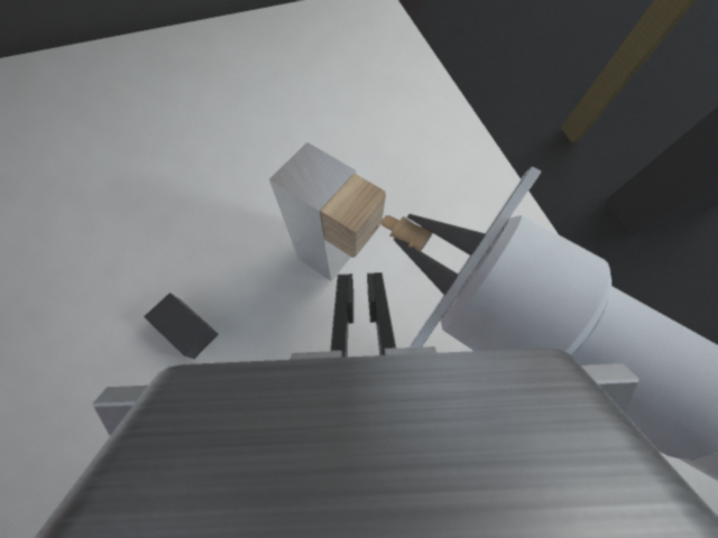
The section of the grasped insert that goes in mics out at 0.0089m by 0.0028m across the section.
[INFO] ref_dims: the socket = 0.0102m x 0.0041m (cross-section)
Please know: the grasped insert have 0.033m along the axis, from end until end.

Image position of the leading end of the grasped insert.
[383, 219]
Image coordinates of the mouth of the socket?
[374, 230]
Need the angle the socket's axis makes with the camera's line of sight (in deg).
76.0 deg
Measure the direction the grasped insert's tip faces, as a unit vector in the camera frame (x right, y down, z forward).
[-0.82, -0.48, 0.31]
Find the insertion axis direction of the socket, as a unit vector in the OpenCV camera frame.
[-0.81, -0.54, 0.22]
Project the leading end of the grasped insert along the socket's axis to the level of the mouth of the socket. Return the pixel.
[370, 211]
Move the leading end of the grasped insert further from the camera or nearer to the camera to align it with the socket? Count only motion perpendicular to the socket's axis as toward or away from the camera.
Further
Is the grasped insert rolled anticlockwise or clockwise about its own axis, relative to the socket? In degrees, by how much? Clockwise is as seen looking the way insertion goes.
Can't tell exactly from this view: somewhere between 5.0 deg clockwise and 33.0 deg anticlockwise. I'd look again from closer, or from another side.
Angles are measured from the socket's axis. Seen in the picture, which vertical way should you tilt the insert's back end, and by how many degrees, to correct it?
Down, 3.8°
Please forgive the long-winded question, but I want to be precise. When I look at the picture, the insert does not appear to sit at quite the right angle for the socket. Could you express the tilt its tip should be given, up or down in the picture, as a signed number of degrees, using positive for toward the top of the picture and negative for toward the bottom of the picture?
+3.8°
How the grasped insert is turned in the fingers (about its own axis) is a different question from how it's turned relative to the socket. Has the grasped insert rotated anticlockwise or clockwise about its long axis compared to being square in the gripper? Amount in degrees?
Unclear from this view: probably between 54.0 deg clockwise and 16.0 deg clockwise. A closer look or another angle would help.
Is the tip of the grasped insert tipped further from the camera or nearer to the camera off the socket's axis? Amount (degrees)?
Further, 5.0 deg
